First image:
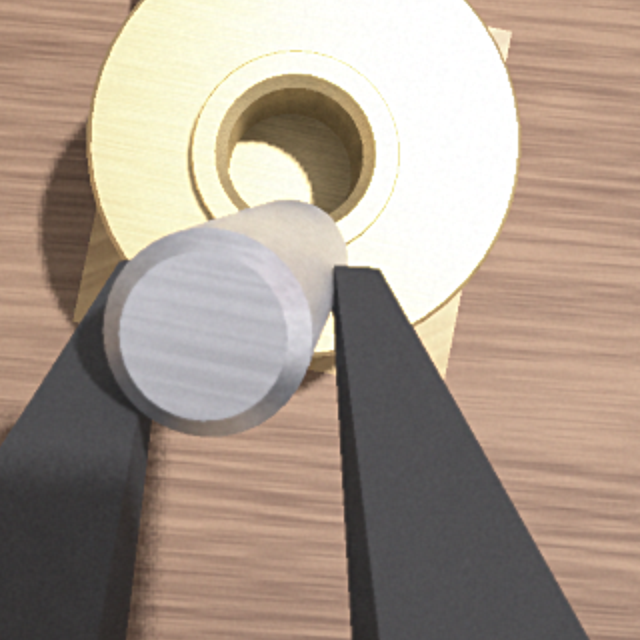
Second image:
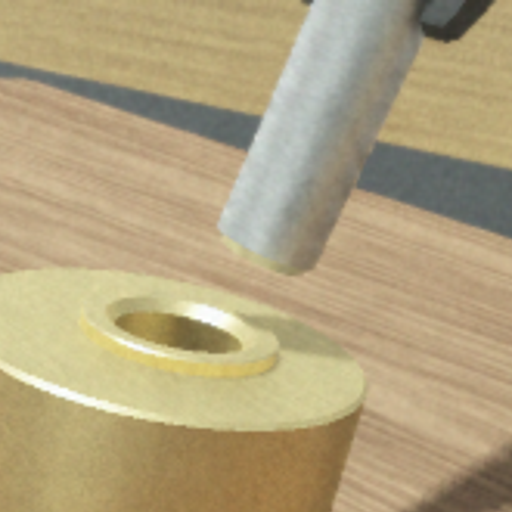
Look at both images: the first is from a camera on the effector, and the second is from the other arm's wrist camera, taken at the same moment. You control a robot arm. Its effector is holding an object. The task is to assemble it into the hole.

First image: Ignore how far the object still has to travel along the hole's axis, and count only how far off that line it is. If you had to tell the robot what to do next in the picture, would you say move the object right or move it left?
I'd say move it right.
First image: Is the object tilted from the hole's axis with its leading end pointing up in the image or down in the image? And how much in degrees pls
Up, 9.0°
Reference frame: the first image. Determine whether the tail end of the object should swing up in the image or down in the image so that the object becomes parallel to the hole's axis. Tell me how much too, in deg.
Up, 9.0°
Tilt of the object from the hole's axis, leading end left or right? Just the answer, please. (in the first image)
Right
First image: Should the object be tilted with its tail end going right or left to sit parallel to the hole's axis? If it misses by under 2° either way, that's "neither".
Right
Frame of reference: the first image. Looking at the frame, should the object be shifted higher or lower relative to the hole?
Higher
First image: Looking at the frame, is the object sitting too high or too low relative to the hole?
Too low
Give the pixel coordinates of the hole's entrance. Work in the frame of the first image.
(295,153)
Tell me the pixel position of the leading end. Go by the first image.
(287,259)
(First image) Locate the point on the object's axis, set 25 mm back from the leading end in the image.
(269,275)
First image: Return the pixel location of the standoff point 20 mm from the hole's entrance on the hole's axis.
(301,130)
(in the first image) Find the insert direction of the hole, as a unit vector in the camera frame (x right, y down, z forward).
[0.01, 0.05, 1.00]
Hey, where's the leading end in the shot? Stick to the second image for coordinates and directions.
(261,257)
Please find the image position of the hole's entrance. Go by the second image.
(180,323)
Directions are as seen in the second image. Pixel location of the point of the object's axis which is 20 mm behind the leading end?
(312,144)
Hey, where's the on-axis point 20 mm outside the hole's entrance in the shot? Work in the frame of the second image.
(206,205)
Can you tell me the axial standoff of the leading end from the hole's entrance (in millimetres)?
9.9 mm
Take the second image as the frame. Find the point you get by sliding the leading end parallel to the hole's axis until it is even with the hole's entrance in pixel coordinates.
(247,312)
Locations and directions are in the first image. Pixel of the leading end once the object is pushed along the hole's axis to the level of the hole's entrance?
(285,263)
